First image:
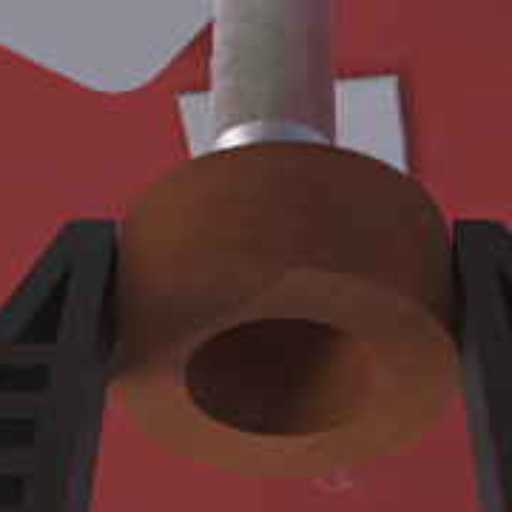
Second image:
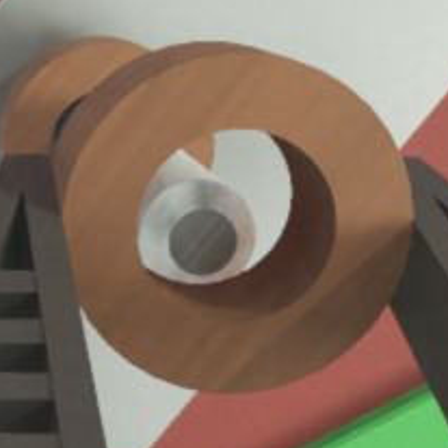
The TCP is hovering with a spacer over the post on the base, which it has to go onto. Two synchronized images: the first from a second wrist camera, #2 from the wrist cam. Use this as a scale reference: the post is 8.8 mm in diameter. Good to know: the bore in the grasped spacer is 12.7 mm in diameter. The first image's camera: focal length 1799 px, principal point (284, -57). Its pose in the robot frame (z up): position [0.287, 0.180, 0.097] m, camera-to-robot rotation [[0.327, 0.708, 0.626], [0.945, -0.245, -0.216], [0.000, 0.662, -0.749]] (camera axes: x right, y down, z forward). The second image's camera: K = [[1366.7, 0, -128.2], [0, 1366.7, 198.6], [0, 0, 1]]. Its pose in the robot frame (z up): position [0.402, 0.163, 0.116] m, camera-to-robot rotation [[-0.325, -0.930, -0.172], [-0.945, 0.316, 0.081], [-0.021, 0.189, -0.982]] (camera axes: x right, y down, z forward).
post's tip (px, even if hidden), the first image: (272, 185)
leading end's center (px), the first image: (284, 249)
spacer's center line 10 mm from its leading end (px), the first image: (284, 374)
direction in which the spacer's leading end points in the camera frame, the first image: [0.00, -0.66, 0.75]
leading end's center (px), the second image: (201, 197)
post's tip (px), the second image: (202, 242)
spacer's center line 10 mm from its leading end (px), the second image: (235, 226)
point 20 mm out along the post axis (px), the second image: (275, 316)
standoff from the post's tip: 2.3 mm
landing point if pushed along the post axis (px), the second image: (194, 191)
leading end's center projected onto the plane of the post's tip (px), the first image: (284, 222)
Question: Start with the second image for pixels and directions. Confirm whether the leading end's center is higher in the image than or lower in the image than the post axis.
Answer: higher
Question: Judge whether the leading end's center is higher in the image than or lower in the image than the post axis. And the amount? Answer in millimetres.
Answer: higher, 3.8 mm
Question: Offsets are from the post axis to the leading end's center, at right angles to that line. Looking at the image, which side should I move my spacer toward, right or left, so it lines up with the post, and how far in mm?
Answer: Right, 0.8 mm
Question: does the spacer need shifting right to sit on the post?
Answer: yes
